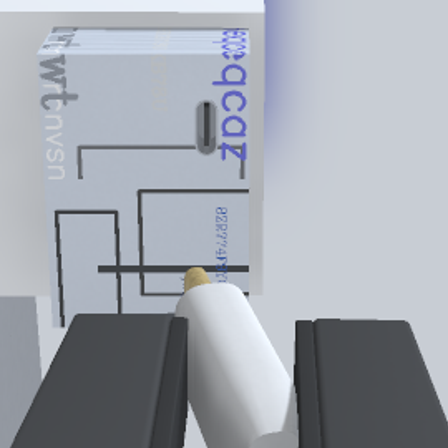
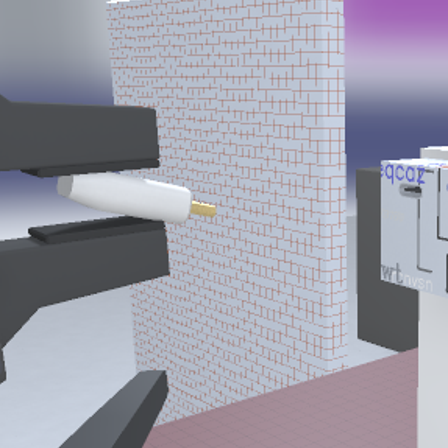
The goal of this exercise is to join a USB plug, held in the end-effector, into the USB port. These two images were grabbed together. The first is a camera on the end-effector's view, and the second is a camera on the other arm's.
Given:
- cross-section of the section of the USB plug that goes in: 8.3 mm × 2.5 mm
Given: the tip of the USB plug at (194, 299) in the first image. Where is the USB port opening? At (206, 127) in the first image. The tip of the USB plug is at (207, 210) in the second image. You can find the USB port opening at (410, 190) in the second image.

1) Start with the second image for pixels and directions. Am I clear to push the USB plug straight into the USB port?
Not yet. Swing the USB plug's back end 14.4° down in the image and 4.2° farther from the camera, pivoting on its tip. Then push it straight in.
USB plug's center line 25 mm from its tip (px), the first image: (254, 427)
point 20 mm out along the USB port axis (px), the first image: (202, 173)
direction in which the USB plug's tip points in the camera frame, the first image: [-0.28, -0.35, 0.90]
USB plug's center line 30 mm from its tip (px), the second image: (70, 184)
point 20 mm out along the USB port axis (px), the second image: (349, 197)
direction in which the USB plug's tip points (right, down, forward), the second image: [0.70, 0.08, 0.71]
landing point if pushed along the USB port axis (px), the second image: (410, 190)
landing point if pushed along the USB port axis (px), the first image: (207, 127)

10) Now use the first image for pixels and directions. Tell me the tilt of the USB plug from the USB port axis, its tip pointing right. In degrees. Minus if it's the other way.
-15.0

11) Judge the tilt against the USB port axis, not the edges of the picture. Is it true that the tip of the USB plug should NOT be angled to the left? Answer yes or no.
yes
